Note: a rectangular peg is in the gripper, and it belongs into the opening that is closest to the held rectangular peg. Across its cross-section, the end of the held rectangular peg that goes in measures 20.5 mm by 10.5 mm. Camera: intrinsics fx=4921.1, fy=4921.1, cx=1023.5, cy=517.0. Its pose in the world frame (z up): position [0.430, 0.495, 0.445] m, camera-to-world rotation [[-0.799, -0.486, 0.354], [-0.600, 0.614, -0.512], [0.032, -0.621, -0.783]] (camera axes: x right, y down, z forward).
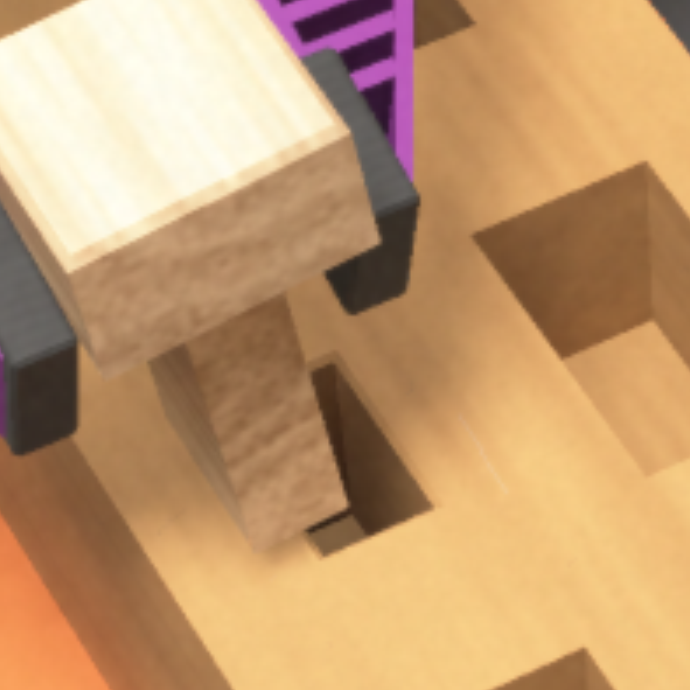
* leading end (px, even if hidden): (257, 465)
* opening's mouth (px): (328, 453)
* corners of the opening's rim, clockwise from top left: (223, 404), (333, 357), (434, 503), (323, 552)
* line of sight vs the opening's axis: 40°
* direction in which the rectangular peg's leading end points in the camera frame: [0.06, 0.58, 0.82]
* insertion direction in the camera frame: [-0.03, 0.62, 0.78]
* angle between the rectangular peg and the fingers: 74°
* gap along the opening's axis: 4.1 mm
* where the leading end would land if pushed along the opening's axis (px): (261, 491)
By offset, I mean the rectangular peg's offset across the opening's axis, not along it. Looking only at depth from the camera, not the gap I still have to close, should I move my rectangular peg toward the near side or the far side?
Toward the far side.
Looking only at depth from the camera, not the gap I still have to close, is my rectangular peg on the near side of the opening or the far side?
It's on the near side.
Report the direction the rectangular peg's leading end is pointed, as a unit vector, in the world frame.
[-0.04, -0.10, -0.99]
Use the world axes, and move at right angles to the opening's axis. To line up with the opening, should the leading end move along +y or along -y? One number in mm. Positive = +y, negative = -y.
-7.9
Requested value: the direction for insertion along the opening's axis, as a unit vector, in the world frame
[0.00, 0.00, -1.00]
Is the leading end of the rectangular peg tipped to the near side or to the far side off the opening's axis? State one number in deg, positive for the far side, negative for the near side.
+2
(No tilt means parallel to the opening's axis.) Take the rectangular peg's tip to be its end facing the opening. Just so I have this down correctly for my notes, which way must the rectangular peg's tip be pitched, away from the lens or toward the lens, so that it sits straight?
Toward
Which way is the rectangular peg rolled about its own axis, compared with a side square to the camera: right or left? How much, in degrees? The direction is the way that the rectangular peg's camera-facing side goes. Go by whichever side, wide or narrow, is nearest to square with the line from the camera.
13° right
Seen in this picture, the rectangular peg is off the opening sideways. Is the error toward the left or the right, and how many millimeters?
Toward the left, 7.2 mm
